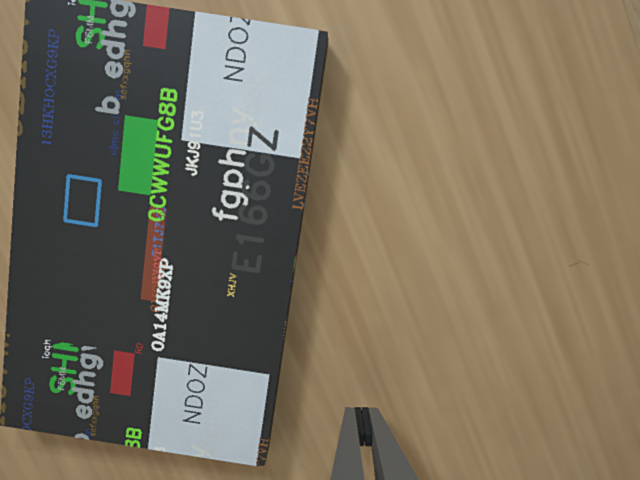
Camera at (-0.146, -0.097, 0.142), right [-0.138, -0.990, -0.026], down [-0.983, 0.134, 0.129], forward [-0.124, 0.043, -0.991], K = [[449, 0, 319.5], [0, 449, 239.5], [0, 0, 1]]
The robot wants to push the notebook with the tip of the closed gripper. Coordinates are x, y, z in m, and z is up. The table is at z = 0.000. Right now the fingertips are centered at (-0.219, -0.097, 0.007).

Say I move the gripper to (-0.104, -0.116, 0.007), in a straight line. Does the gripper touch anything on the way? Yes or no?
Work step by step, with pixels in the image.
Path of the gripper's tip: (361, 412) to (377, 24)
Height above the table: 0.007 m to 0.007 m
Nothing is in the way.
Answer: No
